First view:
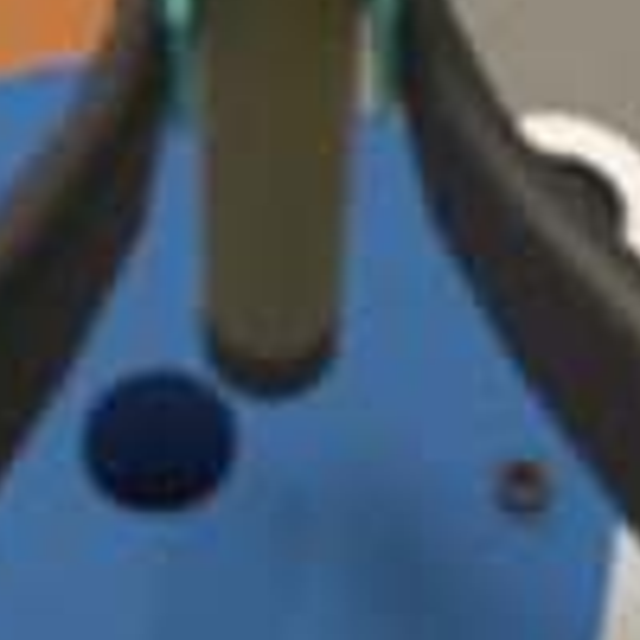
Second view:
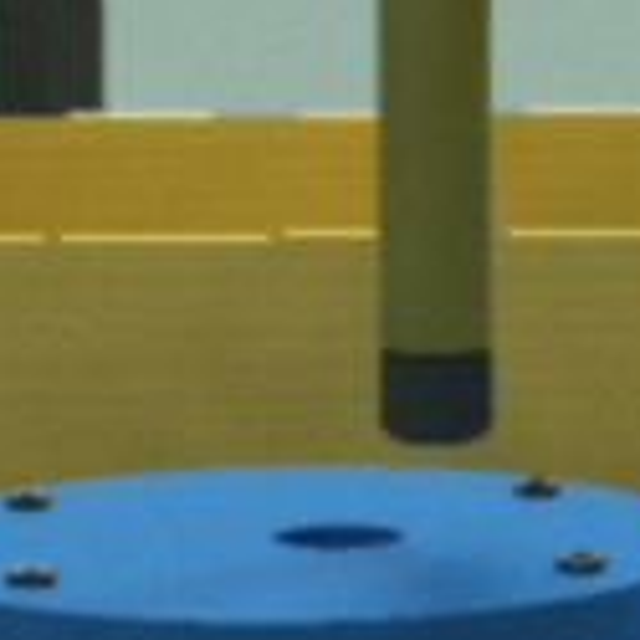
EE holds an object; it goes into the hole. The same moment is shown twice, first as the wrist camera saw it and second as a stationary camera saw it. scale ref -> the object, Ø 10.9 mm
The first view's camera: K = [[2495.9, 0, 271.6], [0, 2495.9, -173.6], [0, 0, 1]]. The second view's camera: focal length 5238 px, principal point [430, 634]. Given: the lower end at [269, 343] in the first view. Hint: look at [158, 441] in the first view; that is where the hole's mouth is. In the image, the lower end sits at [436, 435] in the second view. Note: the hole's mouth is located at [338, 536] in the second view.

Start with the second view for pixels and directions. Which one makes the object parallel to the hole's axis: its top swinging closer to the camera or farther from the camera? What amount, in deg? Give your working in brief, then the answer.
If it were straight, the object would be seen about 80° from end-on
It's seen about 77° from end-on
Its top leans 80 - 77 = 3° closer to the camera, so its lower end points farther from the camera
Final answer: Farther, 3°
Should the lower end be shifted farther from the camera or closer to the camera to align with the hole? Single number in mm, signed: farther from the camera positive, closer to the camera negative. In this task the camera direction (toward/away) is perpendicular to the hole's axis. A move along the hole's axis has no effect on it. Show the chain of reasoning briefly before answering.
The second view: lower end at [436, 435], hole at [338, 536]
The first view: lower end at [269, 343], hole at [158, 441]
Let g be the gap along the axis, d the offset away from the second view's camera, and s the offset to the right in the second view
s ≈ 9.5 mm
In the second view it looks 9.5 mm out along the axis: 0.98 g + 0.18 d = 9.5
In the first view it looks 6.2 mm out along the axis: 0.44 g + 0.83 d + 0.35 s = 6.2
Solving: g = 10.0 mm, d = -1.9 mm
Final answer: 1.9
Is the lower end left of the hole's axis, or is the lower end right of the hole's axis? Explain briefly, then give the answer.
Lower end at [436, 435], hole at [338, 536]
Gap along the axis ≈ 10.0 mm
Pushed straight in, it lands at [437, 539]
Its miss has a component of 99.4 px right
Scale that way ≈ 10.43 px/mm
Offset = 99.4 / 10.43 = 9.5 mm
Final answer: Right
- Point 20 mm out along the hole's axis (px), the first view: [144, 320]
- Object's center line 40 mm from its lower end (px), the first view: [277, 77]
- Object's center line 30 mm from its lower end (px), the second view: [434, 123]
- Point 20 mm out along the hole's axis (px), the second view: [335, 330]
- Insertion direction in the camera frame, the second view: [0.01, 0.98, 0.20]
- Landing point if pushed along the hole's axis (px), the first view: [272, 402]
